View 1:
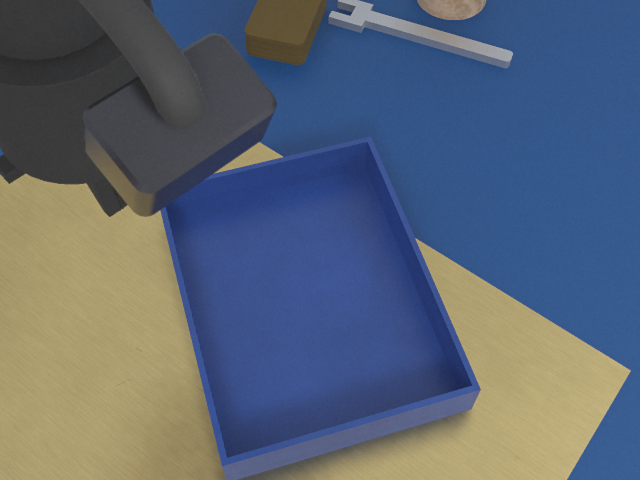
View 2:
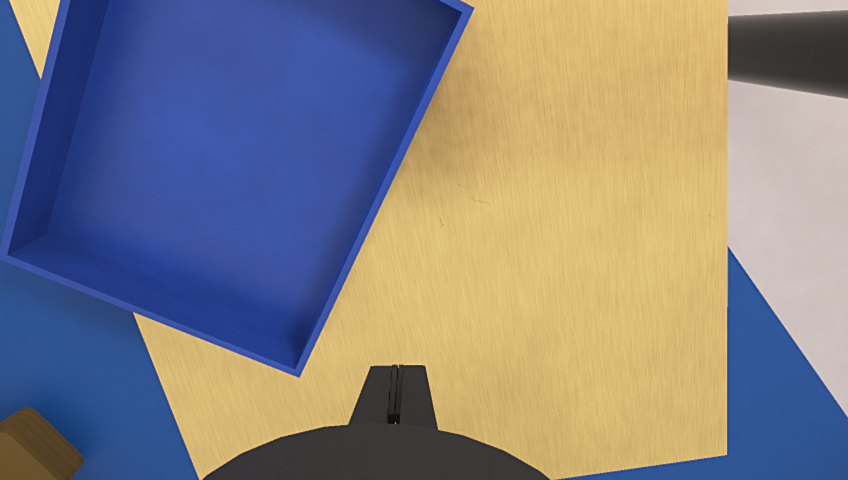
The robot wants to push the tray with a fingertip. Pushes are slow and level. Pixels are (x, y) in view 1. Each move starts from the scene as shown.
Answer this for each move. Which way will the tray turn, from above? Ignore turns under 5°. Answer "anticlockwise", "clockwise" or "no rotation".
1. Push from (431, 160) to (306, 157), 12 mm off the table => anticlockwise
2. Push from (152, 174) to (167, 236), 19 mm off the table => anticlockwise
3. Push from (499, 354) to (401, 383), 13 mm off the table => clockwise
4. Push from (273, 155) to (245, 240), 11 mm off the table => anticlockwise
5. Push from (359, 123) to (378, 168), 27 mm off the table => clockwise
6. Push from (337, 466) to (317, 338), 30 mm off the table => no rotation
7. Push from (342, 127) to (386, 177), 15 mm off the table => clockwise
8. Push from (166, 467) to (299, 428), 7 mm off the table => anticlockwise
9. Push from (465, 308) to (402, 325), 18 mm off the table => clockwise
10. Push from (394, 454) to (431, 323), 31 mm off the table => anticlockwise
